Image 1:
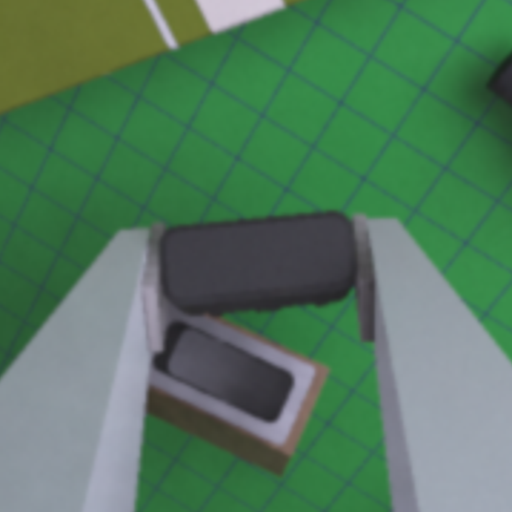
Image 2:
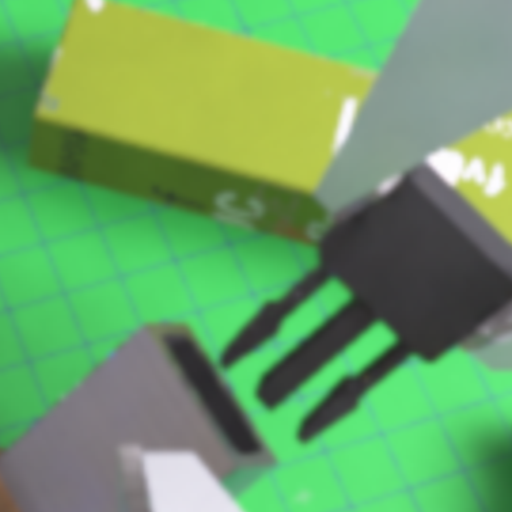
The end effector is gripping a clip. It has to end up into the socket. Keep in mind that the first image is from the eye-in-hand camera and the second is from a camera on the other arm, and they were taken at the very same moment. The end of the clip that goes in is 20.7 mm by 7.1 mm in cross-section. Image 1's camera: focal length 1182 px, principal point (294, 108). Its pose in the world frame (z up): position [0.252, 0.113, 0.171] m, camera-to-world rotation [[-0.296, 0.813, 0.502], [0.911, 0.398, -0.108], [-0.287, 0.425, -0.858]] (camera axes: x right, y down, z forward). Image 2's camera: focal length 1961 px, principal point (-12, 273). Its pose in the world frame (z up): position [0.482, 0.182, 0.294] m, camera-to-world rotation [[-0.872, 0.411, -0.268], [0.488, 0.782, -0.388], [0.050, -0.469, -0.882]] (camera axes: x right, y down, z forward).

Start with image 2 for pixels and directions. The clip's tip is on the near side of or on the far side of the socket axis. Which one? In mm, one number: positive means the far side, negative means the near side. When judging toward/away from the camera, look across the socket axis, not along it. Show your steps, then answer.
Tip at (264, 395), socket at (211, 392)
Gap along the axis ≈ 0.2 mm
Pushed straight in, it lands at (263, 395)
Its miss has a component of 37.1 px to the far side
Scale that way ≈ 2.77 px/mm
Offset = 37.1 / 2.77 = 13.4 mm
So: +13.4
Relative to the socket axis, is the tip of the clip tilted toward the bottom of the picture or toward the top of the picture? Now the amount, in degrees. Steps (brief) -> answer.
Tip at (264, 395)
30 mm back along its center line: (406, 273)
If it were straight, that would be at (406, 273)
The difference has a component of 0.0 px toward the bottom of the picture
At about 6.89 px/mm, that's 0.0 / 6.89 = 0.0 mm
Its back end leans asin(0.0 / 30) = 0° that way
So: 0°
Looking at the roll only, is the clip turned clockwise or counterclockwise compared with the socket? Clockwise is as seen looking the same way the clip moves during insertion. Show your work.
Across its tip, its midline runs from (220, 353) to (307, 436)
Matched to the socket, that would run from (231, 346) to (297, 444)
So it's rolled about 30° counterclockwise
So: Counterclockwise
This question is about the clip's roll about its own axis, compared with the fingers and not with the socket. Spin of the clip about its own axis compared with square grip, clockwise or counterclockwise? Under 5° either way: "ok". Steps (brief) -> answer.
Across its tip, its midline runs from (220, 353) to (307, 436)
Square in the fingers, that would run from (221, 352) to (306, 438)
So it's rolled about 3° counterclockwise
So: ok
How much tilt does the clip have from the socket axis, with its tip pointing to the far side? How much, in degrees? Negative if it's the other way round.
0
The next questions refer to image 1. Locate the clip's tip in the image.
(267, 289)
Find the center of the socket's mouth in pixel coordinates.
(223, 371)
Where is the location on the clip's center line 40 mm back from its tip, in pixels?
(258, 259)
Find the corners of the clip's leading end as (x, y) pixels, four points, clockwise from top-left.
(207, 273), (323, 261), (327, 306), (211, 317)
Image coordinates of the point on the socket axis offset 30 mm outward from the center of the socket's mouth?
(208, 364)
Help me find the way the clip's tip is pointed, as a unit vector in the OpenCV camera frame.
[0.01, 0.24, 0.97]
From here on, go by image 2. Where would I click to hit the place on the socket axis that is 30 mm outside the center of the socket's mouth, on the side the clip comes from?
(357, 266)
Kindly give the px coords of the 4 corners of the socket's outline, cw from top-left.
(157, 333), (187, 333), (266, 452), (237, 455)
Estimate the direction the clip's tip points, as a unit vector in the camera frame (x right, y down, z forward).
[-0.63, 0.62, 0.46]
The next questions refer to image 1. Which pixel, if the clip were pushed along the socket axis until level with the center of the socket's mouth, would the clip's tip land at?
(267, 289)
